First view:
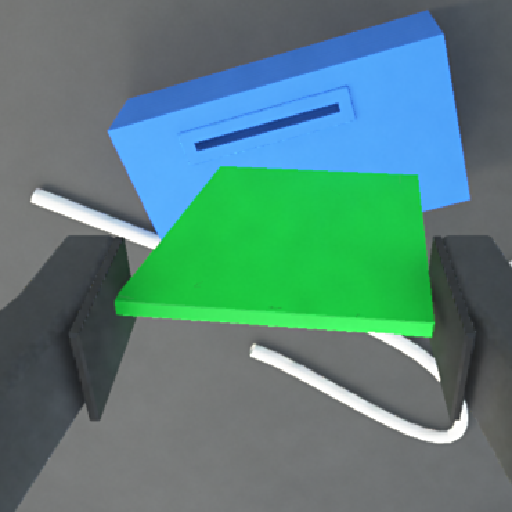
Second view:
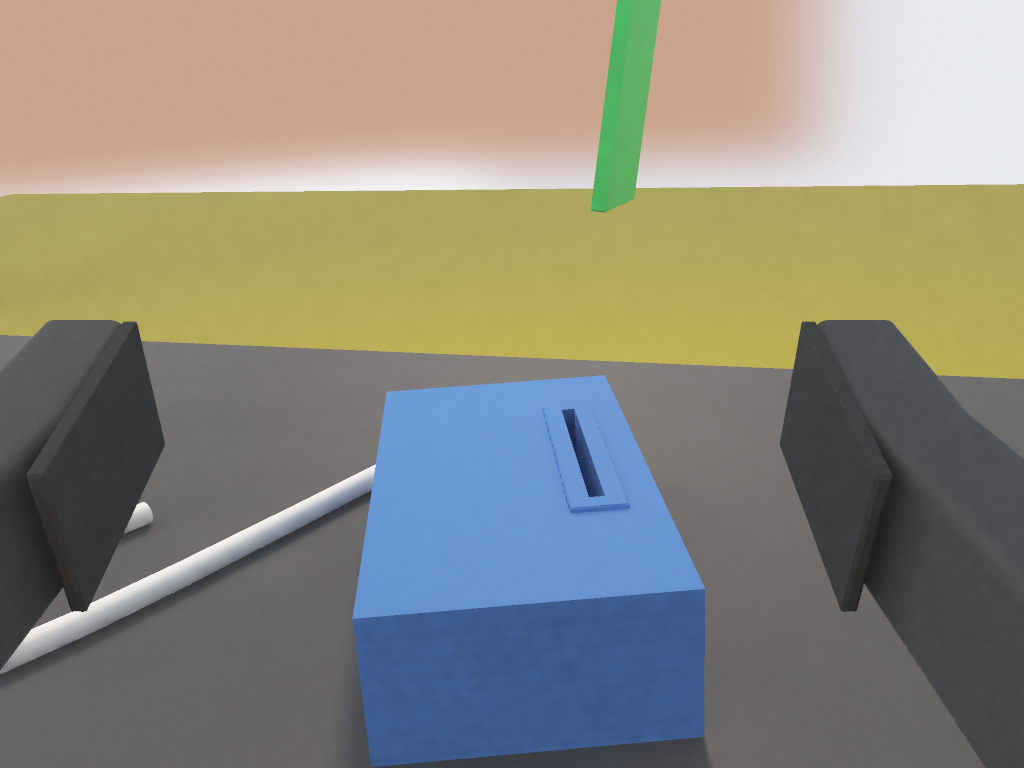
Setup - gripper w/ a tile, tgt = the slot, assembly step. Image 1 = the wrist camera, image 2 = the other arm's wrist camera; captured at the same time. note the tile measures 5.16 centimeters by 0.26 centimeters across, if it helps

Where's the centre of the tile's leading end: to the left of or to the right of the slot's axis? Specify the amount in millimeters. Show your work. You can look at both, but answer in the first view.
Leading end at [317, 174], slot at [266, 127]
Gap along the axis ≈ 60.2 mm
Pushed straight in, it lands at [314, 95]
Its miss has a component of 46.6 px to the right
Scale that way ≈ 2.93 px/mm
Offset = 46.6 / 2.93 = 15.9 mm
Answer: 15.9 mm right

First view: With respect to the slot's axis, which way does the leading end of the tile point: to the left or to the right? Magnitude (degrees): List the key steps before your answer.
Leading end at [317, 174]
50 mm back along its center line: [290, 254]
If it were straight, that would be at [323, 287]
The difference has a component of 34.1 px to the left
At about 5.13 px/mm, that's 34.1 / 5.13 = 6.6 mm
Its rear end leans asin(6.6 / 50) = 8° that way, so its leading end points to the right
Answer: 8 degrees right

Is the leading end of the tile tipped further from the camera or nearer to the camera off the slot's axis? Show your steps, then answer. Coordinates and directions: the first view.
Leading end at [317, 174]
50 mm back along its center line: [290, 254]
If it were straight, that would be at [323, 287]
The difference has a component of 28.5 px nearer to the camera
At about 4.23 px/mm, that's 28.5 / 4.23 = 6.7 mm
Its rear end leans asin(6.7 / 50) = 8° that way, so its leading end points further from the camera
Answer: further

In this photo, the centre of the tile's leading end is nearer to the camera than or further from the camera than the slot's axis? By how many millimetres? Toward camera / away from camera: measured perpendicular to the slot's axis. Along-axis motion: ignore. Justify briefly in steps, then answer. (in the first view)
The first view: leading end at [317, 174], slot at [266, 127]
The second view: leading end at [614, 204], slot at [580, 448]
Let g be the gap along the axis, d the offset away from the first view's camera, and s the offset to the right in the first view
s ≈ 15.9 mm
In the first view it looks 10.1 mm out along the axis: 0.38 g + 0.92 d - 0.08 s = 10.1
In the second view it looks 48.1 mm out along the axis: 0.92 g + 0.09 d - 0.39 s = 48.1
Solving: g = 60.2 mm, d = -12.5 mm
Answer: 12.5 mm nearer

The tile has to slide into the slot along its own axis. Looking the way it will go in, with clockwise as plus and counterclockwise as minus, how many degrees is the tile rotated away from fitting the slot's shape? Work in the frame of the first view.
+16°

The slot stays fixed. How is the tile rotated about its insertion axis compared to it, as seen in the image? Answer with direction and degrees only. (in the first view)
clockwise 16 degrees
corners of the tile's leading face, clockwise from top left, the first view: [220, 165], [418, 174], [417, 184], [221, 175]
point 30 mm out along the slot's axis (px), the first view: [261, 165]
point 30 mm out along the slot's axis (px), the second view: [576, 326]
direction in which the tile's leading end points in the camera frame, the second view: [-0.11, 0.96, 0.24]
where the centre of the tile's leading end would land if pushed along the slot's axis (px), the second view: [621, 479]
